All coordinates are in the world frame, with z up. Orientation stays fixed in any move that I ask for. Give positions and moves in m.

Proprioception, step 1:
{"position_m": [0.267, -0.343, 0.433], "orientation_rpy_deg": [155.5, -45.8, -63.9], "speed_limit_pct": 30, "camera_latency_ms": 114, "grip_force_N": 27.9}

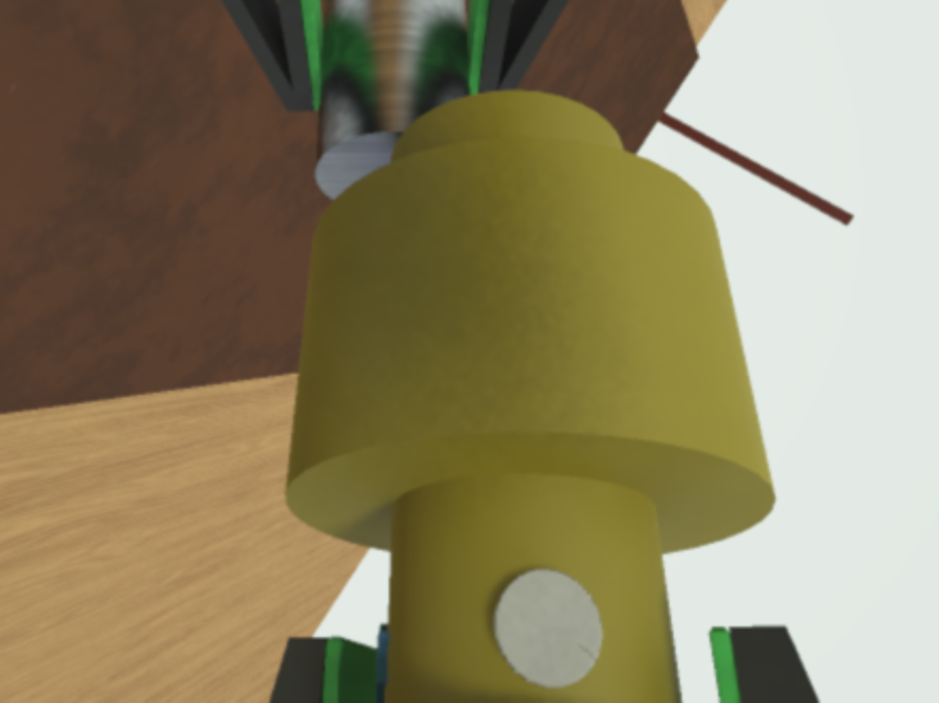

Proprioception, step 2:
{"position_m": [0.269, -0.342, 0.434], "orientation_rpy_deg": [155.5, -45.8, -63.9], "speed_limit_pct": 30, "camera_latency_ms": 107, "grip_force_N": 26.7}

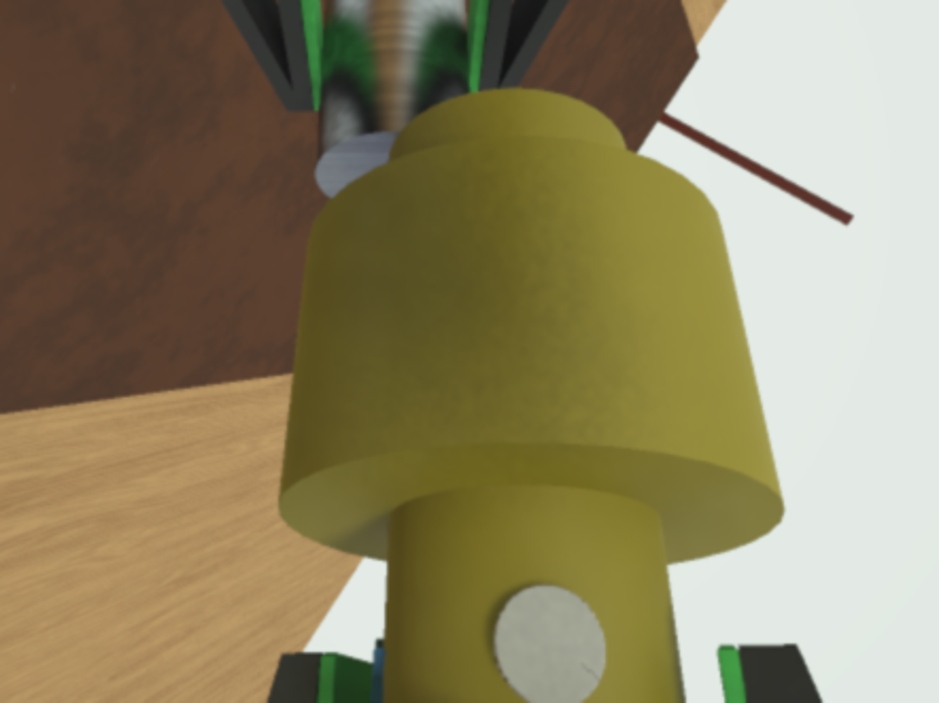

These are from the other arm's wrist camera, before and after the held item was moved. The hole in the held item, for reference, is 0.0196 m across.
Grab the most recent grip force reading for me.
26.7 N
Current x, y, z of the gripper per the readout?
[0.269, -0.342, 0.434]
